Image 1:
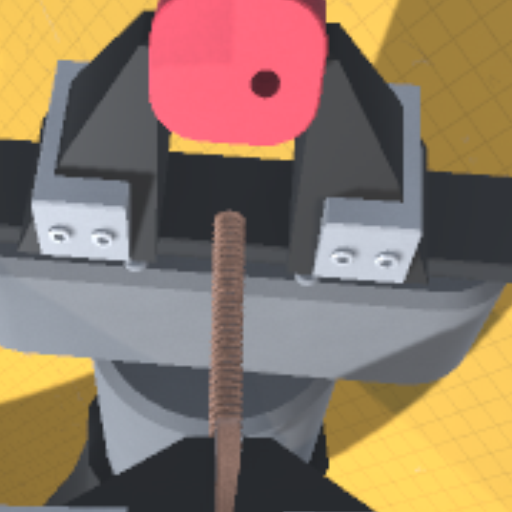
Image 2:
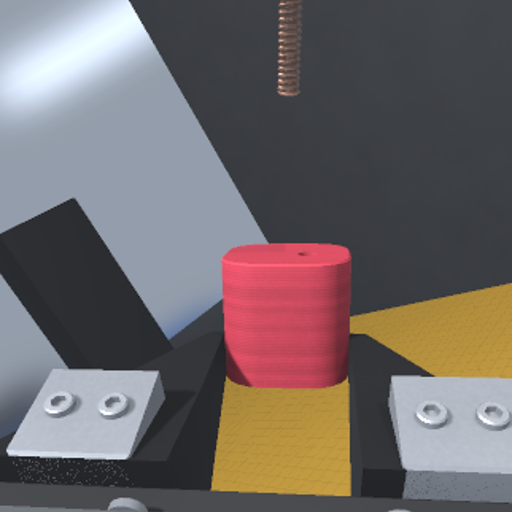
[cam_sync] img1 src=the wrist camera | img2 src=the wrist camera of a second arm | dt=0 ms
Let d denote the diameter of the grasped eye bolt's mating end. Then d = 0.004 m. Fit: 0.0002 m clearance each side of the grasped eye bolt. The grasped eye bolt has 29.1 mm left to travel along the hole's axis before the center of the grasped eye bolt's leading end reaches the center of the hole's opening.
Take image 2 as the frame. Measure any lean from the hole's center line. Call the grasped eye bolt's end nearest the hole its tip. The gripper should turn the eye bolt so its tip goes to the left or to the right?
So the tip goes to the right.
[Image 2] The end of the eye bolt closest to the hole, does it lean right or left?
It leans left.
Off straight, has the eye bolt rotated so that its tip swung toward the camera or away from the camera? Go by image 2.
Away from the camera
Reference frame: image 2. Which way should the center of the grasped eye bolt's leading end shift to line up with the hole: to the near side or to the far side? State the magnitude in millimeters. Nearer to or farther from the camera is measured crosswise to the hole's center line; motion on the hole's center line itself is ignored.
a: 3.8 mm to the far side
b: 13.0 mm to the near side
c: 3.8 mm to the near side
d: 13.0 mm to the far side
a
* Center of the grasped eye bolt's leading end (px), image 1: (229, 219)
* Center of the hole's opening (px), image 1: (265, 84)
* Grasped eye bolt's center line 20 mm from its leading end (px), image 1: (226, 358)
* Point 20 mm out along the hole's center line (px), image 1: (261, 156)
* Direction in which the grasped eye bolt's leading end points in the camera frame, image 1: [0.04, -0.91, 0.41]
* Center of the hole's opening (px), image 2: (308, 254)
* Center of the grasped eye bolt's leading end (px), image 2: (288, 93)
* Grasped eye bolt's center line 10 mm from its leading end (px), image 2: (290, 29)
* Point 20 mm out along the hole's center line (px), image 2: (309, 147)
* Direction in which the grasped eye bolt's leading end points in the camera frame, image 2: [0.00, 0.78, 0.62]
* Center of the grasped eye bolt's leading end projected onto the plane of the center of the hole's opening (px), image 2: (289, 257)
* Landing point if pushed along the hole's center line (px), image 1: (239, 107)
